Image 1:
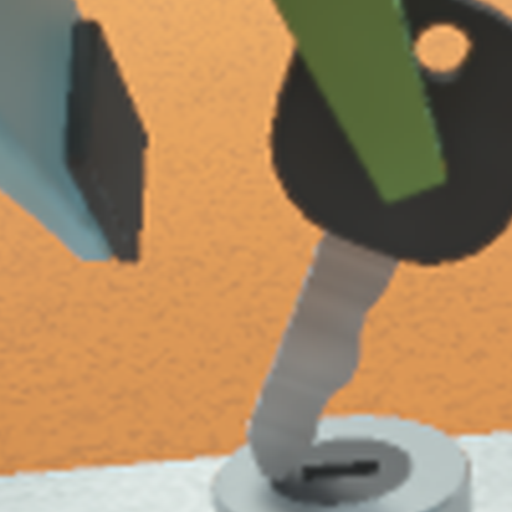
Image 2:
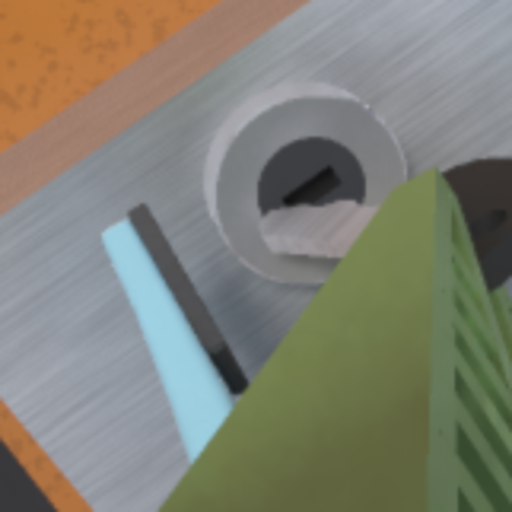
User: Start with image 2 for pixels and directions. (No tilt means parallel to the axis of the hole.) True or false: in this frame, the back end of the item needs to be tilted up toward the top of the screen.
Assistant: False
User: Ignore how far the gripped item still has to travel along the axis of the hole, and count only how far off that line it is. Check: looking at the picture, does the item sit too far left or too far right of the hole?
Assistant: Too far left
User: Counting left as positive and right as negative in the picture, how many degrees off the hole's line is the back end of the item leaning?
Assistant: -23°
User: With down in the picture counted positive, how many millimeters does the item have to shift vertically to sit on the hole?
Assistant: -3.3 mm
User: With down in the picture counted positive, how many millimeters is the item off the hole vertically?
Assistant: 3.3 mm
